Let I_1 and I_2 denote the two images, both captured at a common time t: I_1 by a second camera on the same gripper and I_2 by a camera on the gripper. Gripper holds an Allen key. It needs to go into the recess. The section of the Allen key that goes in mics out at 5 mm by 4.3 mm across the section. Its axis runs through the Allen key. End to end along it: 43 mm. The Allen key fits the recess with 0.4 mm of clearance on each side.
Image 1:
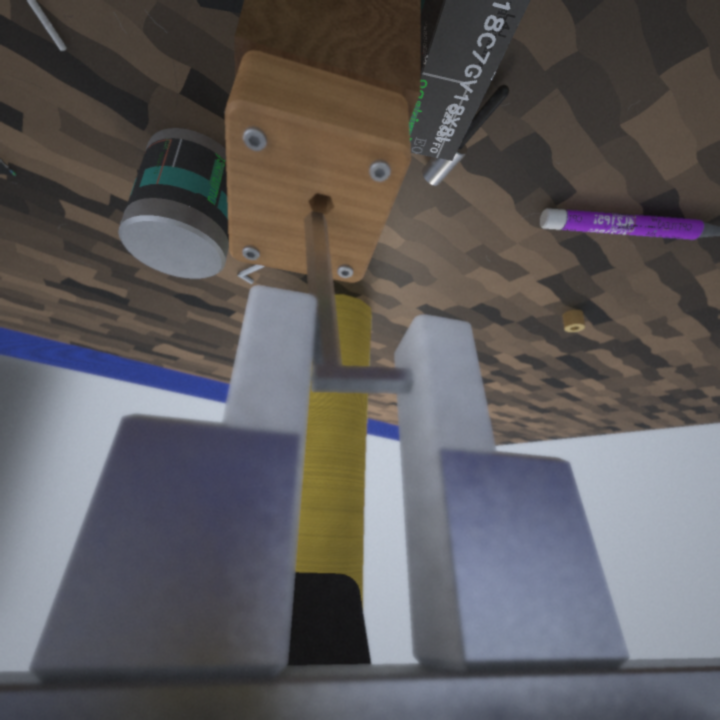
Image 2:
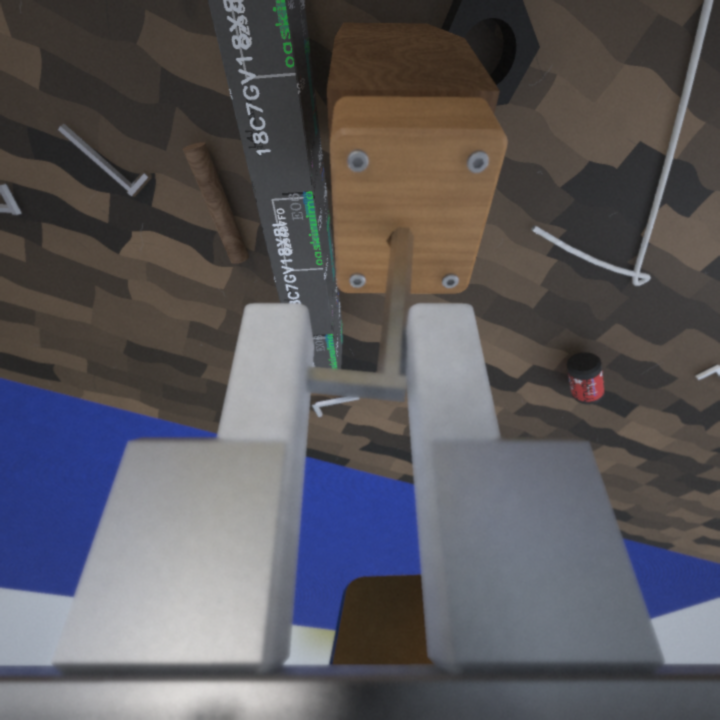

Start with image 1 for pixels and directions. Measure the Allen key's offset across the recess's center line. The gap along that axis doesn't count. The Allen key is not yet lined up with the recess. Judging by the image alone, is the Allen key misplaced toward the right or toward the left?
Toward the left
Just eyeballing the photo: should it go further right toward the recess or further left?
It should go further right.
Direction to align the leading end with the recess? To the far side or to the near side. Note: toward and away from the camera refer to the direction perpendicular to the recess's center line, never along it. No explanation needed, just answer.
Near side
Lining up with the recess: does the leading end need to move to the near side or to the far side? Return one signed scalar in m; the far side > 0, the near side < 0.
-0.0028
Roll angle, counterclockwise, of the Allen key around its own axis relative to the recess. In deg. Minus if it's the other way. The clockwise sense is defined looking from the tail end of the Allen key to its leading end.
0
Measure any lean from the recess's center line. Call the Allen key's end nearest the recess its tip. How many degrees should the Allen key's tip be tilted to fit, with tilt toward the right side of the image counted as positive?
7°
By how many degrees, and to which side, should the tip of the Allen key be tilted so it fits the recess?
7° to the right
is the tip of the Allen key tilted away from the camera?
yes
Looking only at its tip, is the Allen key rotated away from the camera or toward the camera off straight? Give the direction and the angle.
Away from the camera, 5°
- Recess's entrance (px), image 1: [321, 204]
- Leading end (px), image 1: [315, 219]
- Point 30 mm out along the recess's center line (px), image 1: [309, 318]
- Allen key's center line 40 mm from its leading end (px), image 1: [328, 377]
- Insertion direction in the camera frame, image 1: [0.02, -0.87, 0.49]
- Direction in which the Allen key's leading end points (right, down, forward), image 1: [-0.11, -0.84, 0.54]
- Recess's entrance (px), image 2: [398, 241]
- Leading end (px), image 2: [402, 234]
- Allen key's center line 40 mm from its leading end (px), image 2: [390, 385]
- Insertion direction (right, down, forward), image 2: [0.00, -0.77, 0.64]
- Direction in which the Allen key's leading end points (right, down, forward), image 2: [0.11, -0.82, 0.56]
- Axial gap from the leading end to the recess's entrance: 0.0018 m
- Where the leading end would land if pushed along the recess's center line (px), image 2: [402, 230]
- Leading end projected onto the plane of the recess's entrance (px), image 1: [316, 213]
